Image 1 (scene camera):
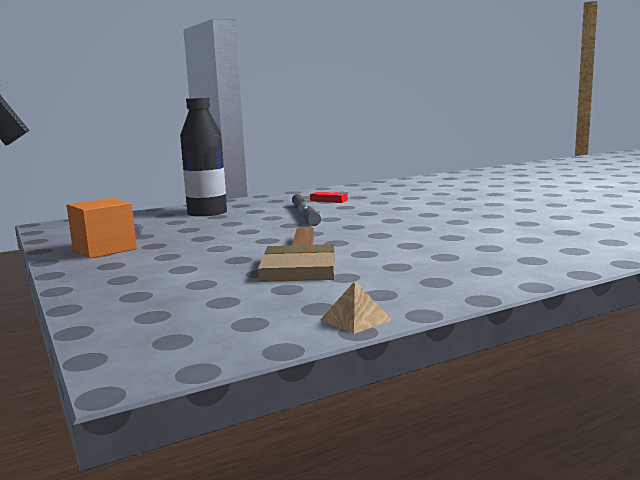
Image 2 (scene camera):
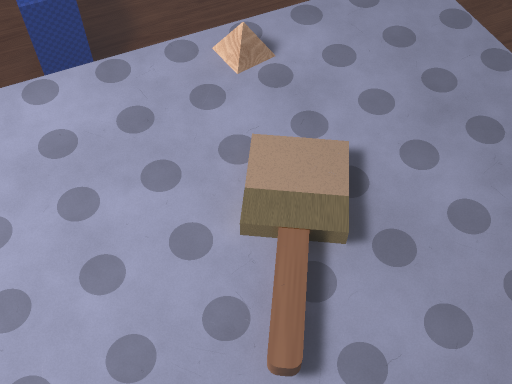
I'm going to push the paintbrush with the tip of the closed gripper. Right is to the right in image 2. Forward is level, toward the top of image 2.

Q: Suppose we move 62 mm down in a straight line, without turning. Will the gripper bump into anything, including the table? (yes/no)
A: no
